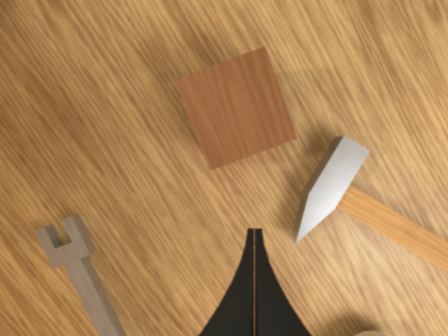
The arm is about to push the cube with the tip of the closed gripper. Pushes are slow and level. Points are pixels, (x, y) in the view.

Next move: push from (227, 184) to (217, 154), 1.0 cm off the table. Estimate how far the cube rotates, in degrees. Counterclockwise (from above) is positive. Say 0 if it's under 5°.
-13
